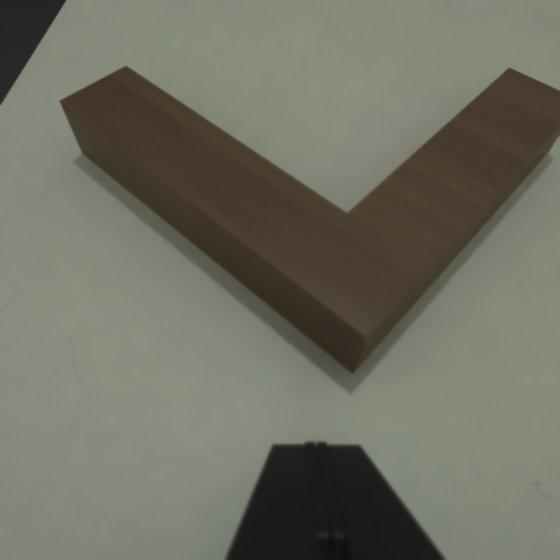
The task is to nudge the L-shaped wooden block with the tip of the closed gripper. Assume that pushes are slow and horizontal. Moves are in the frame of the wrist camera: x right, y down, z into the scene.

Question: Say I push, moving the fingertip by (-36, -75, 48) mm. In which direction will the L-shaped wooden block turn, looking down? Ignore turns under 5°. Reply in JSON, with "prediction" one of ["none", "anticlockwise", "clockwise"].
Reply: {"prediction": "clockwise"}
